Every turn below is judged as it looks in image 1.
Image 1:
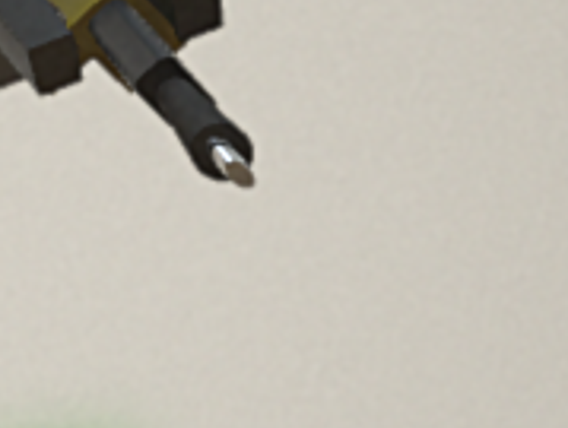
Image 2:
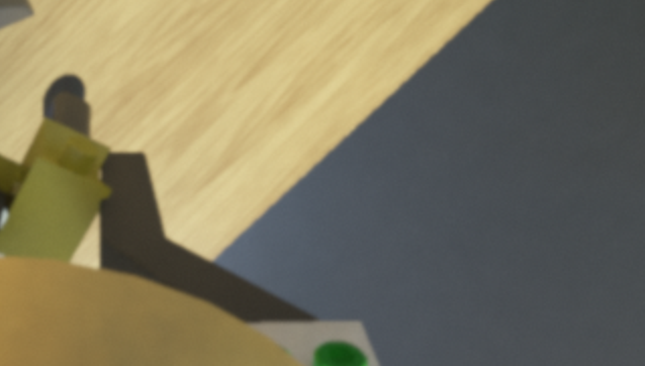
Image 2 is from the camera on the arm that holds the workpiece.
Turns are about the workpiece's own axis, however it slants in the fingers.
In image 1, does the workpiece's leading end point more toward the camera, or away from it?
Toward
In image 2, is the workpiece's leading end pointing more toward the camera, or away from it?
Away
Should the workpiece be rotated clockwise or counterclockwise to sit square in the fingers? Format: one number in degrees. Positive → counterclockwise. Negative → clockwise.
-27
